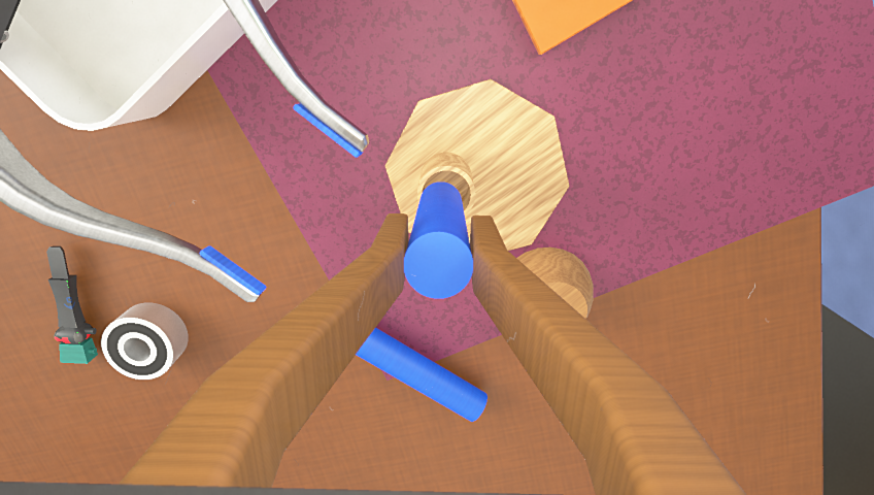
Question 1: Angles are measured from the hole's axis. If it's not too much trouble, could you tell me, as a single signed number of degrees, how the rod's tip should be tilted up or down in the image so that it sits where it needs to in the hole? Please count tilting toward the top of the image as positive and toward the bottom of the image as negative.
+5°
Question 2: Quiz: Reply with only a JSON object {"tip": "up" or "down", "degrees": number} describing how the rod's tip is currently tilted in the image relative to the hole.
{"tip": "down", "degrees": 5}
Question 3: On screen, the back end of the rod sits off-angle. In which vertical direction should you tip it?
Down
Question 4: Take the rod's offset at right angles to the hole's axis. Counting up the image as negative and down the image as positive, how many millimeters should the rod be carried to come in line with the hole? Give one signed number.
-1.5 mm
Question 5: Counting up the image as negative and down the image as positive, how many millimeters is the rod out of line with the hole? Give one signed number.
+1.5 mm
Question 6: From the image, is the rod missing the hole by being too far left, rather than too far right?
Yes
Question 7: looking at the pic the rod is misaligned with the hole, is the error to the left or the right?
to the left
